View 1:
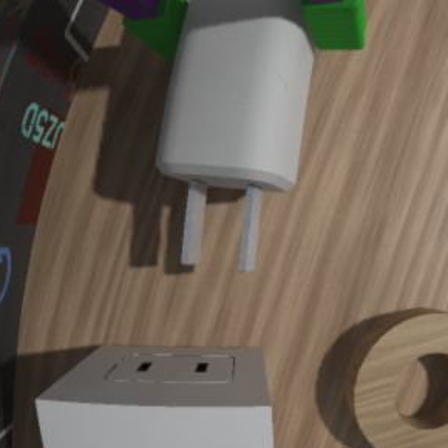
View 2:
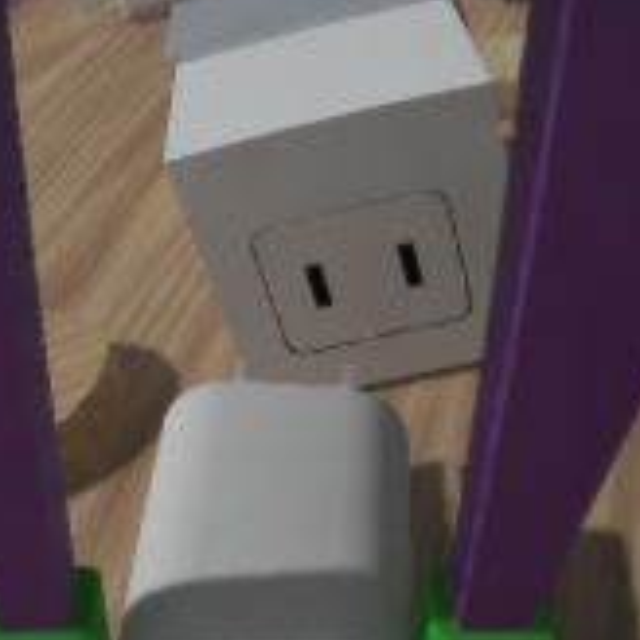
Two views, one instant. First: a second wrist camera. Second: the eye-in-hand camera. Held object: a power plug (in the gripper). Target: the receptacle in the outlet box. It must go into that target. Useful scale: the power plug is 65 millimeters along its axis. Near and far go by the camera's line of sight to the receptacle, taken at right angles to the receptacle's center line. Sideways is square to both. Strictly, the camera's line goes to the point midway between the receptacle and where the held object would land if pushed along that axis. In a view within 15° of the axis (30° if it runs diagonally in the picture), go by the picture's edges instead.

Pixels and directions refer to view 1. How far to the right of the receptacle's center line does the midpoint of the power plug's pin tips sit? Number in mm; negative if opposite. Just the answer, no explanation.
10.3
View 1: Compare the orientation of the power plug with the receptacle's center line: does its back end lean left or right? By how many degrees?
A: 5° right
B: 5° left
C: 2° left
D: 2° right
A
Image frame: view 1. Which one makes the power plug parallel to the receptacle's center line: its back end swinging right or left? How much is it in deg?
5° left
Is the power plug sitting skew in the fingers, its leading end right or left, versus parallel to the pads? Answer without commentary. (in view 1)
Left
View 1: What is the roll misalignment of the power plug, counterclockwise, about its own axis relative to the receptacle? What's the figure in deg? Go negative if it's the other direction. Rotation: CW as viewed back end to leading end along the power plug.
-17
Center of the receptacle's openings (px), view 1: (172, 367)
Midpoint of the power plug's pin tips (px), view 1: (217, 268)
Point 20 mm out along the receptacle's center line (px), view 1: (169, 273)
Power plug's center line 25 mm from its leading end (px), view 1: (231, 147)
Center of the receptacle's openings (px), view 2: (364, 275)
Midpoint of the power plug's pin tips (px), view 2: (294, 380)
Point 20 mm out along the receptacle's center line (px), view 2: (377, 357)
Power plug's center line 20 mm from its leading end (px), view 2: (284, 486)
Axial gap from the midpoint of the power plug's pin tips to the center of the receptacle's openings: 21.2 mm
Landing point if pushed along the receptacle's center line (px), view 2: (289, 291)
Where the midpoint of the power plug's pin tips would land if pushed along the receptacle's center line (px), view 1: (220, 368)
